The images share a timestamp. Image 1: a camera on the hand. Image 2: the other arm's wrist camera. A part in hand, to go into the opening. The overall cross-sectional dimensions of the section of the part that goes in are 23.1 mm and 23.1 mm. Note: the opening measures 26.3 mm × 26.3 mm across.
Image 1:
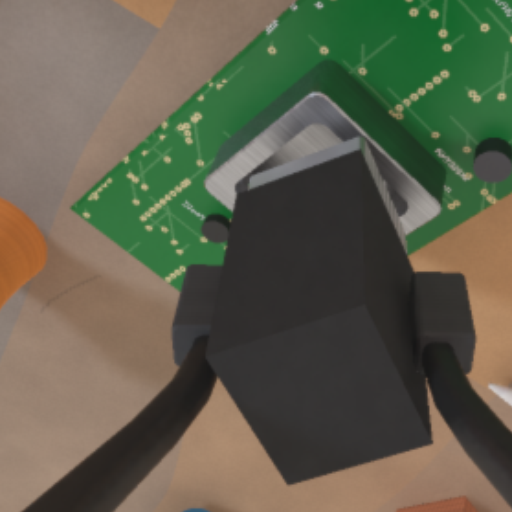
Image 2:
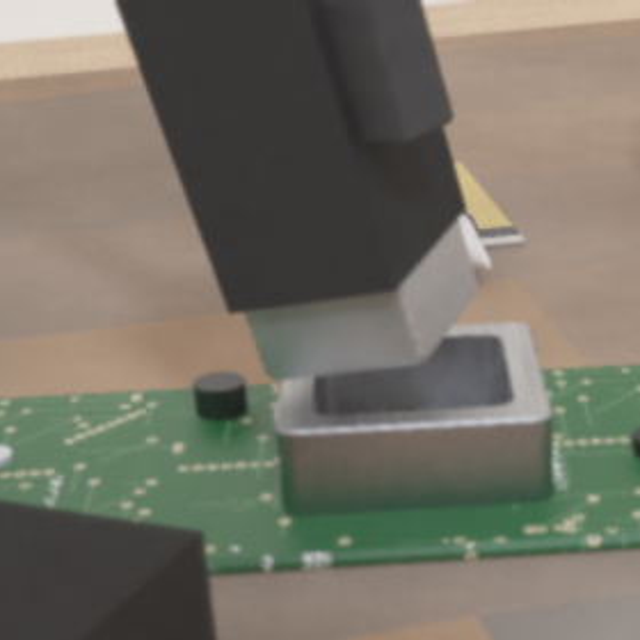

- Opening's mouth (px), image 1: x=320, y=198
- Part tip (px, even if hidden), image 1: x=329, y=204
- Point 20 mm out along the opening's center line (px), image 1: x=299, y=265
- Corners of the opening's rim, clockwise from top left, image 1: x=229, y=188, x=318, y=118, x=414, y=208, x=322, y=267
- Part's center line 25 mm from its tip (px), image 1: x=326, y=278
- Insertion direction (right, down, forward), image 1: [0.16, -0.70, 0.70]
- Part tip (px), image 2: x=376, y=336
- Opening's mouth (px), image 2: x=410, y=372
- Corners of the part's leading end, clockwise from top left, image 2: x=334, y=312, x=477, y=293, x=423, y=363, x=271, y=381
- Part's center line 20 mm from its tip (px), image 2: x=330, y=193
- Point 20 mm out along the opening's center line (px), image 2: x=402, y=228
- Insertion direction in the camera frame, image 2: [0.01, 0.87, 0.49]
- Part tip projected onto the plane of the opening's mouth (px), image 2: x=379, y=375
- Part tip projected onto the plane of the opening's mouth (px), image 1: x=334, y=186

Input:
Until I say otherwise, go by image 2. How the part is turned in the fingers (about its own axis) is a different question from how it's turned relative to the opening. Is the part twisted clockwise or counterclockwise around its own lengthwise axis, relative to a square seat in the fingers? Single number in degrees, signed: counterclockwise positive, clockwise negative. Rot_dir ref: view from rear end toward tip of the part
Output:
24

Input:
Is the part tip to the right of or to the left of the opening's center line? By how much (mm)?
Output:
4.3 mm left

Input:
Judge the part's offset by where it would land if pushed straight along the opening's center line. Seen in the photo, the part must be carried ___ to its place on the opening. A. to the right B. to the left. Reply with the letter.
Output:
A

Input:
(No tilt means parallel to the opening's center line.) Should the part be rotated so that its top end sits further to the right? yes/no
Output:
yes

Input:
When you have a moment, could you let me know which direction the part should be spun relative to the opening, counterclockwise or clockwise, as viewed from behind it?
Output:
Counterclockwise

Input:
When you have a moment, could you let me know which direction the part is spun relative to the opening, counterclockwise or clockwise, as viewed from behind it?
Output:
Clockwise

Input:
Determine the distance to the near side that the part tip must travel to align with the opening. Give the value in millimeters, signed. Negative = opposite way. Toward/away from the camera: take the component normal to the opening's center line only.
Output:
-0.3

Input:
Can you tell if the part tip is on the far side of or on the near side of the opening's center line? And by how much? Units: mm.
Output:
0.3 mm to the near side

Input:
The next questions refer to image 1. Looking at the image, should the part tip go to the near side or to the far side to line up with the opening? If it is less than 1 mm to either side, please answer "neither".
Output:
Far side

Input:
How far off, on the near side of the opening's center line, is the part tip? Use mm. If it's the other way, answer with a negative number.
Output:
3.8
